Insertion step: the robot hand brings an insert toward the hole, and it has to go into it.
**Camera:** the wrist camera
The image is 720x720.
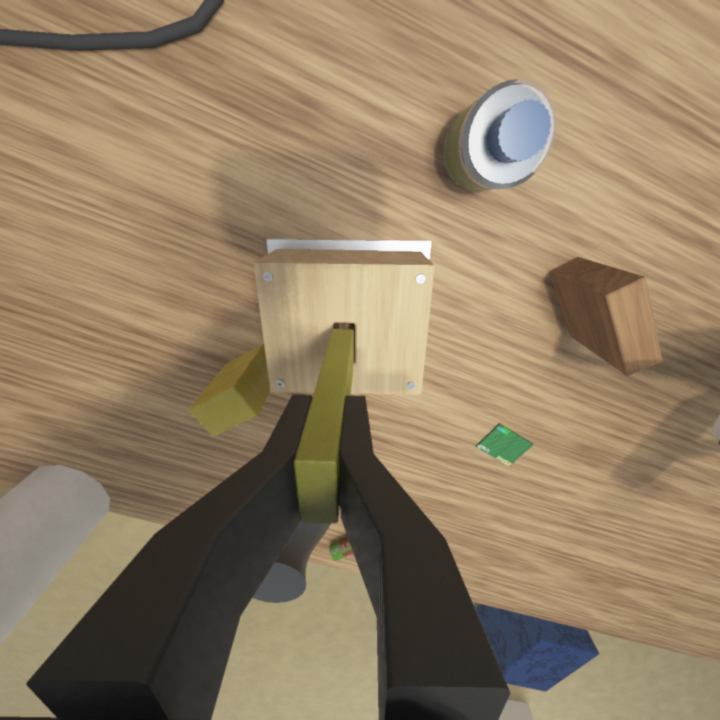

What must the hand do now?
It's lined up and straight, so guide it straight in.
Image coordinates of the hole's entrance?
x=344, y=344
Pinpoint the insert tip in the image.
x=343, y=350
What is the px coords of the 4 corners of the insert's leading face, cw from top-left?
x=331, y=328, x=353, y=329, x=353, y=370, x=333, y=369
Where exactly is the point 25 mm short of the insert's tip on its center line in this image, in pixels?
x=338, y=378
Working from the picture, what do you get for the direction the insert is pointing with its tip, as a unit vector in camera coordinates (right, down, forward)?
[0.02, -0.44, 0.90]
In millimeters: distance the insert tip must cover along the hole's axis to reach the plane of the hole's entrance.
6.2 mm
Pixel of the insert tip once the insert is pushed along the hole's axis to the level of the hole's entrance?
x=343, y=344
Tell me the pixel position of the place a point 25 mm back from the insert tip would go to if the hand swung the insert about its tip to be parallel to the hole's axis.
x=338, y=378
